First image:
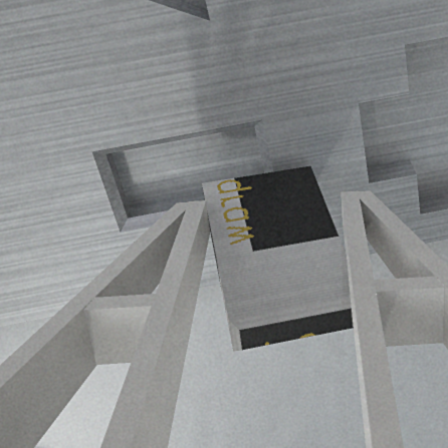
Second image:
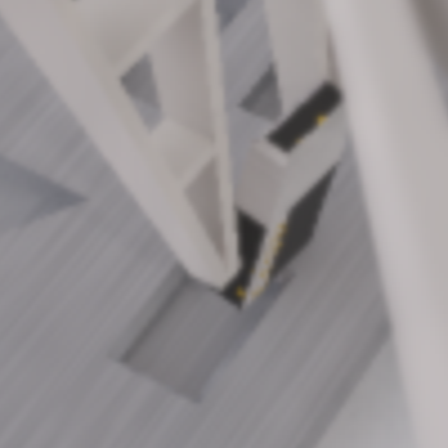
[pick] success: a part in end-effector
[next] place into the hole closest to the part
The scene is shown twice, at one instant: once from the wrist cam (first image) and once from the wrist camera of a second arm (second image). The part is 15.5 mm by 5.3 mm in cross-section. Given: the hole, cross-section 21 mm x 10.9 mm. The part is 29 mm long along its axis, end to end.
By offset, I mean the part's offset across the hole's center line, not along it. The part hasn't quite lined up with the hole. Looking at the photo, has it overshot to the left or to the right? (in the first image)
It has overshot to the right.
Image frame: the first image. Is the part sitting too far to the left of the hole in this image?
No
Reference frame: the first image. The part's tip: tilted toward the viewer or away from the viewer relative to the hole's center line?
toward
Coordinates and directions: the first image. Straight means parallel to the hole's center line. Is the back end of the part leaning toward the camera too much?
No
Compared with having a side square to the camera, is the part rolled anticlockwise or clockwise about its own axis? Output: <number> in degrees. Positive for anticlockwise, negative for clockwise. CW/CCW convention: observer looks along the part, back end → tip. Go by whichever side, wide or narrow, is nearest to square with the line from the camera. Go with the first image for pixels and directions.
-8.4
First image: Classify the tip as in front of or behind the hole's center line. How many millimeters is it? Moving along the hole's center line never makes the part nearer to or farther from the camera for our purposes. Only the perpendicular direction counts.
behind, 1.1 mm
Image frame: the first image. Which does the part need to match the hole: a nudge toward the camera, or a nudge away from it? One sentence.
It needs a nudge toward the camera.
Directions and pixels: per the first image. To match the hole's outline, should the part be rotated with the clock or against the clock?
against
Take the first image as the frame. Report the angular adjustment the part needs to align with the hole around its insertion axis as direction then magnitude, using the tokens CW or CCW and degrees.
CCW 5.5
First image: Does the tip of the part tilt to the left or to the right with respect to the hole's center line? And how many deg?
left, 6.3 degrees
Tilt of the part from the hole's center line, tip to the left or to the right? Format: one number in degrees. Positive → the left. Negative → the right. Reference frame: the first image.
6.3
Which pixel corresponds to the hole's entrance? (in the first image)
[189, 177]
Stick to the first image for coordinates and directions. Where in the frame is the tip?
[257, 185]
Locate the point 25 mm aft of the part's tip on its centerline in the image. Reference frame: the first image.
[292, 307]
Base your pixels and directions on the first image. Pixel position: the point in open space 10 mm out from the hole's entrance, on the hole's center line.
[188, 214]
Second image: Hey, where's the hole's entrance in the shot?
[201, 313]
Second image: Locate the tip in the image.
[258, 268]
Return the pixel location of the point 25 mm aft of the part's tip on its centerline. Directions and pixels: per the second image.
[301, 136]
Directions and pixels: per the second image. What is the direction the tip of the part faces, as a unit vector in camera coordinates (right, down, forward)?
[-0.17, 0.73, 0.66]
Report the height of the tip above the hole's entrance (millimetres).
1.0 mm
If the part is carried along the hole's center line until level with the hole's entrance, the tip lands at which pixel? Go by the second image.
[257, 273]
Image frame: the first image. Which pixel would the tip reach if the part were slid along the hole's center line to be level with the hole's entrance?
[257, 182]
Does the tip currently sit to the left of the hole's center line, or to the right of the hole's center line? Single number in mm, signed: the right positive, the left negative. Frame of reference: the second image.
6.6
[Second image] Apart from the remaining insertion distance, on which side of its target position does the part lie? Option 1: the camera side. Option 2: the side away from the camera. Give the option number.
2
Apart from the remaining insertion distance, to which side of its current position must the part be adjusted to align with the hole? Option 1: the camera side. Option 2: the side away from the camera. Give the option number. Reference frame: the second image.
1
